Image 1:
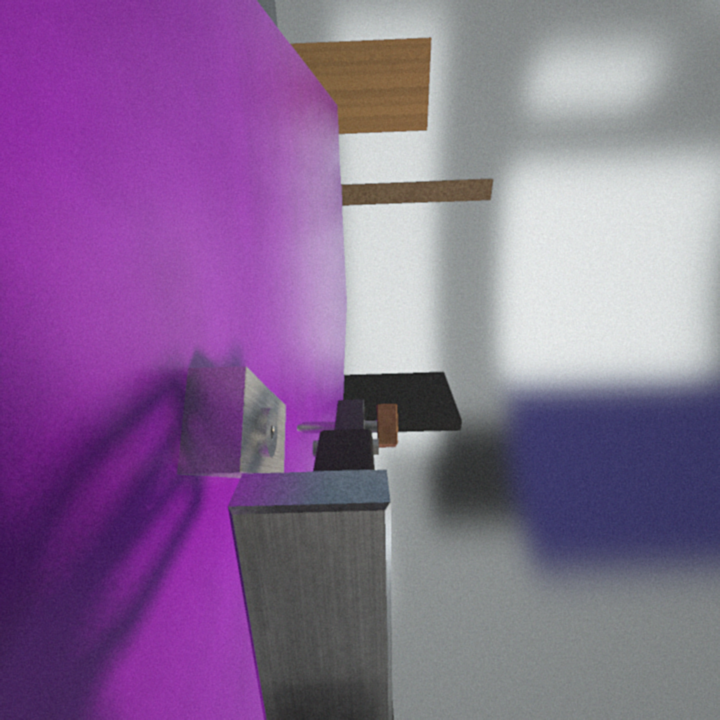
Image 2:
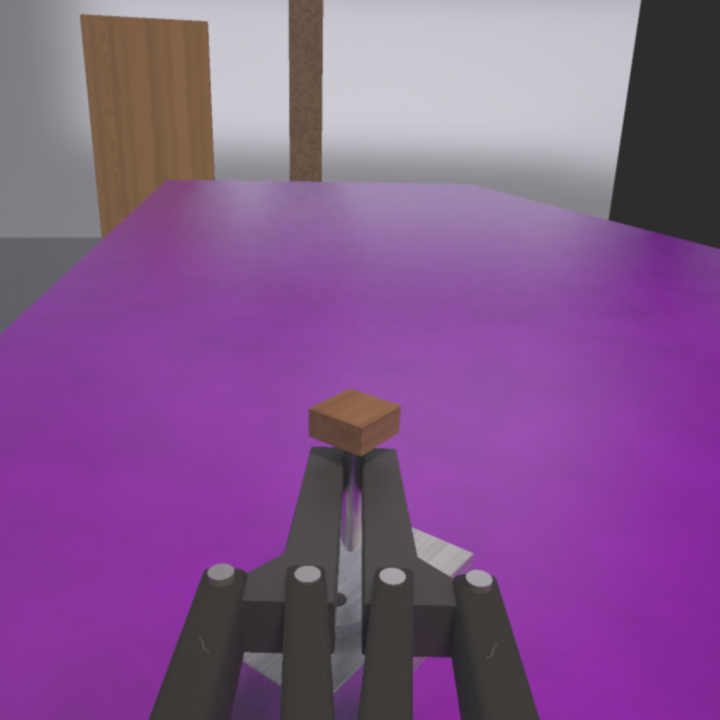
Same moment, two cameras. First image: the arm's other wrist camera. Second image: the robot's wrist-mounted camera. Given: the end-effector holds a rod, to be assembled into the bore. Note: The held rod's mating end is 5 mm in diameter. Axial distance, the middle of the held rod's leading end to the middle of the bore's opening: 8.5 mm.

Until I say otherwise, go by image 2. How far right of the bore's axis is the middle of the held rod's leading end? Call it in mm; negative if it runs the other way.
+3.6
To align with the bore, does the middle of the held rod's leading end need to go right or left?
left
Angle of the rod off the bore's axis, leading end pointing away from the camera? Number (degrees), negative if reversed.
+1
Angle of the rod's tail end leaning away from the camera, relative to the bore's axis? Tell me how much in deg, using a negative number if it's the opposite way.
-1
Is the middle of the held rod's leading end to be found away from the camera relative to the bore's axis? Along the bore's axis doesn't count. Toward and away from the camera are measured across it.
yes
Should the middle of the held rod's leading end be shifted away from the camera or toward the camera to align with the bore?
toward
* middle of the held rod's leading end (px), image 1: (297, 427)
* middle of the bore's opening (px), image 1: (272, 432)
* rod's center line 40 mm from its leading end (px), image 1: (393, 426)
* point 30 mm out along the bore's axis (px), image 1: (347, 429)
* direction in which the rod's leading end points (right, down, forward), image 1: [-1.00, 0.02, 0.04]
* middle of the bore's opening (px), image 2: (335, 599)
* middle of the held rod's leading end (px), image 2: (350, 549)
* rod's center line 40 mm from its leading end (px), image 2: (355, 411)
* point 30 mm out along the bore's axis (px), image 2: (337, 495)
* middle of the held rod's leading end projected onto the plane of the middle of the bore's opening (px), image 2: (349, 576)
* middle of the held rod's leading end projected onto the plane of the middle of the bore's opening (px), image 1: (277, 428)
